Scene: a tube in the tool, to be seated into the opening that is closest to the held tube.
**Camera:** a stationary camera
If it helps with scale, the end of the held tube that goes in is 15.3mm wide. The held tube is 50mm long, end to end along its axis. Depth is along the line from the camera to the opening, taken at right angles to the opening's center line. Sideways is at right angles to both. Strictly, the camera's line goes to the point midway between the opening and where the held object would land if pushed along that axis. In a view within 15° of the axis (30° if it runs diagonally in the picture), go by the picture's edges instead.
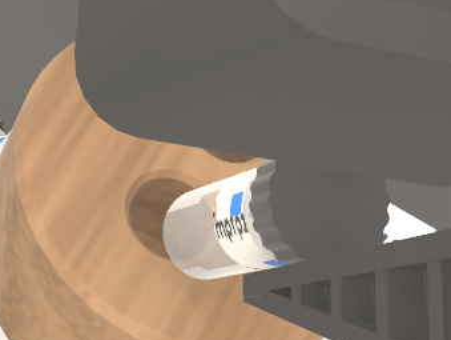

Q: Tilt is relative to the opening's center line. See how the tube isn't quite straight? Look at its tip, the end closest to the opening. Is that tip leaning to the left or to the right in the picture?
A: Left
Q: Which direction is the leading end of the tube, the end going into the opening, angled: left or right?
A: left
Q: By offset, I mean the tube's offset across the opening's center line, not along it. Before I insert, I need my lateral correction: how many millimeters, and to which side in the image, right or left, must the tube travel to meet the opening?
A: 5.9 mm, left
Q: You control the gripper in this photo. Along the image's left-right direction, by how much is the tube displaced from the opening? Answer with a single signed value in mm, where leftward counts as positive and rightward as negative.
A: -5.9 mm
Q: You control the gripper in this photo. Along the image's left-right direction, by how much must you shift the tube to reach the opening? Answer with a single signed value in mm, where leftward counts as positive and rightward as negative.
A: +5.9 mm
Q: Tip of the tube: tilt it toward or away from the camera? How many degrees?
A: Toward, 17°
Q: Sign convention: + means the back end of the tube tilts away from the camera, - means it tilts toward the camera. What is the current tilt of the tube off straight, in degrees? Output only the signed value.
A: -17
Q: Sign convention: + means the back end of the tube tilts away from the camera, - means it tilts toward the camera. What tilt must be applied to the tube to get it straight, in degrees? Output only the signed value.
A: +17
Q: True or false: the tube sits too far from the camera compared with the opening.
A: False
